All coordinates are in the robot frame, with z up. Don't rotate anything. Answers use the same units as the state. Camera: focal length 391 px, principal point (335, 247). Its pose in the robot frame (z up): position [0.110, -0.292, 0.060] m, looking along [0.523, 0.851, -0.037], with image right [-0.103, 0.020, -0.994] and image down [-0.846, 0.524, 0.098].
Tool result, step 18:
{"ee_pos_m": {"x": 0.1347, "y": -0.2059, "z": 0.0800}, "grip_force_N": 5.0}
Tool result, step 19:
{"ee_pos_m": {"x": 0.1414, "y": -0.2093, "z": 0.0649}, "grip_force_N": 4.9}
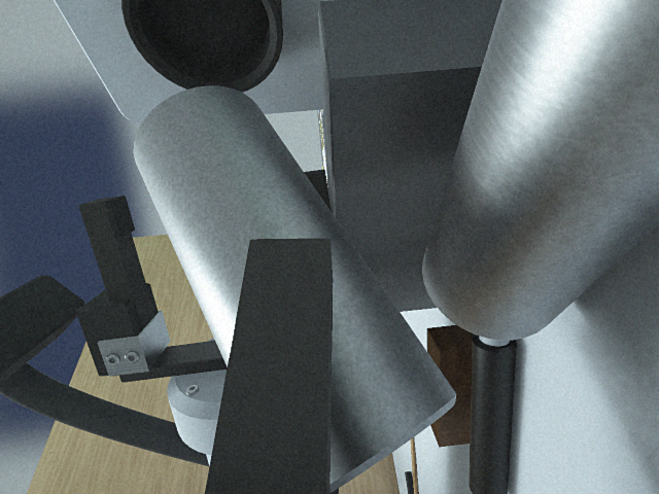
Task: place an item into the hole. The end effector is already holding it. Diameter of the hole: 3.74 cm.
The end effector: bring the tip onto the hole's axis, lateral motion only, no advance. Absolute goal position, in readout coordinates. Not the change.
{"x": 0.1414, "y": -0.2223, "z": 0.0628}

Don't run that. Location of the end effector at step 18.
{"x": 0.1347, "y": -0.2059, "z": 0.0800}

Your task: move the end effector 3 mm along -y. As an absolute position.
{"x": 0.1414, "y": -0.2123, "z": 0.0649}

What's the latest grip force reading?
4.9 N
